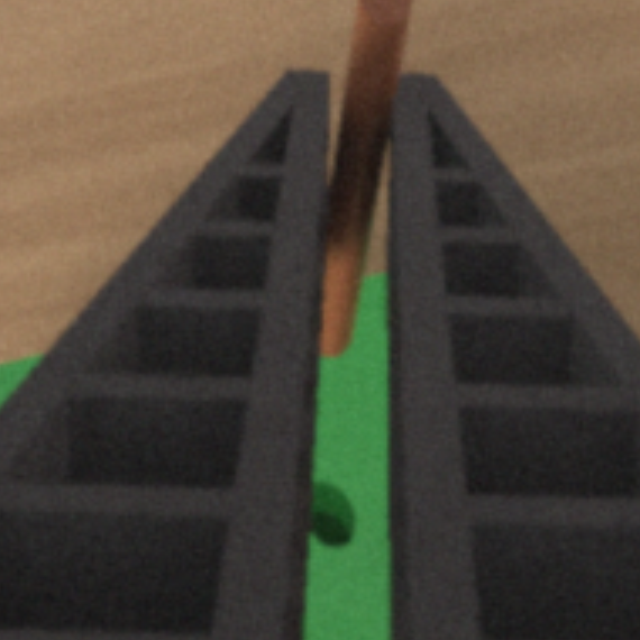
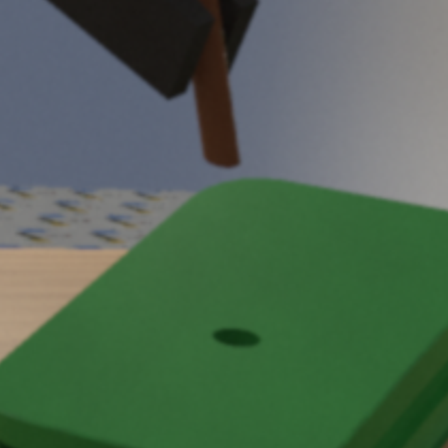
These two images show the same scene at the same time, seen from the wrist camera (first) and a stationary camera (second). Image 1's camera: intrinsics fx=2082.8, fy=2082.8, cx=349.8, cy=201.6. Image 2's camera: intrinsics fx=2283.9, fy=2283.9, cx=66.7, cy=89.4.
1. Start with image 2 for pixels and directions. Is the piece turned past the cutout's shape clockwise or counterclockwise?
clockwise

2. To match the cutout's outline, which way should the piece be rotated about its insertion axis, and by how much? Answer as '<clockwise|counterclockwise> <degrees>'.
counterclockwise 19

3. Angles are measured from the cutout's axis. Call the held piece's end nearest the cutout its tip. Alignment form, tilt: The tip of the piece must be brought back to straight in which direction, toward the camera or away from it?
The tip must be brought back 5° toward the camera.

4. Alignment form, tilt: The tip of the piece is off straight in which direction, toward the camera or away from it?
The tip is off straight by 5° away from the camera.

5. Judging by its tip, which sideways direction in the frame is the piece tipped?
Right

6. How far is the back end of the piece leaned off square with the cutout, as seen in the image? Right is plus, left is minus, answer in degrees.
-3°
